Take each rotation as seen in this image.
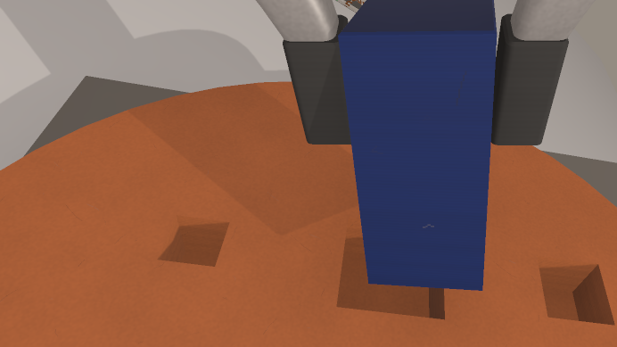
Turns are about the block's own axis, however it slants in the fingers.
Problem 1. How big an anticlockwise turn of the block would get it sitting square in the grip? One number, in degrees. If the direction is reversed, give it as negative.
+5
